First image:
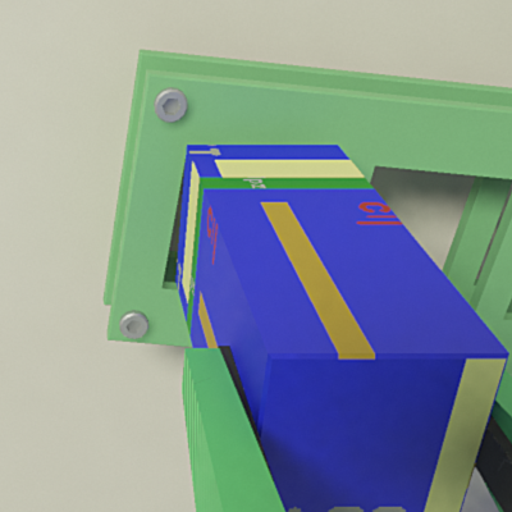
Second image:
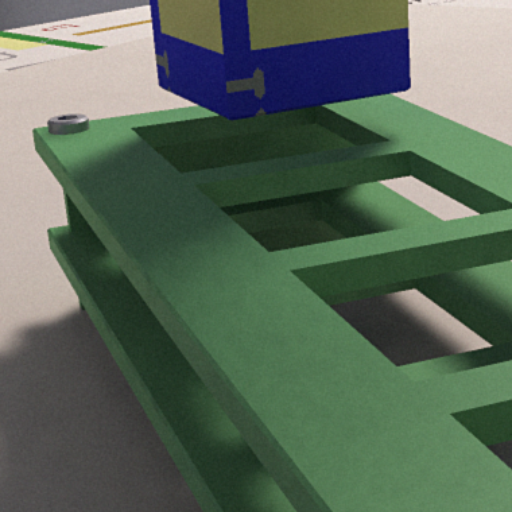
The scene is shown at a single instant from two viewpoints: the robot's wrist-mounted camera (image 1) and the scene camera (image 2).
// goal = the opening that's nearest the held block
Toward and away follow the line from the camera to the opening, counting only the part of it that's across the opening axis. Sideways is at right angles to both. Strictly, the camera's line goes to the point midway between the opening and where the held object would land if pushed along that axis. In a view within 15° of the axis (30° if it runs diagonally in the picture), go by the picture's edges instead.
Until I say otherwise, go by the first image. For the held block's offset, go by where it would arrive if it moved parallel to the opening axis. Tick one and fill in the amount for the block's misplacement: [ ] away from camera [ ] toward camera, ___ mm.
Toward camera, 5 mm
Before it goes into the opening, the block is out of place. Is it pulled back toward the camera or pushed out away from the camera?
Pulled back
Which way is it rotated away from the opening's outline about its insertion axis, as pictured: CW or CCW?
CCW
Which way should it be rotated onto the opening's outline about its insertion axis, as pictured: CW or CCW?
CW
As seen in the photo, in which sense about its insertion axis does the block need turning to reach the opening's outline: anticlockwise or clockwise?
clockwise
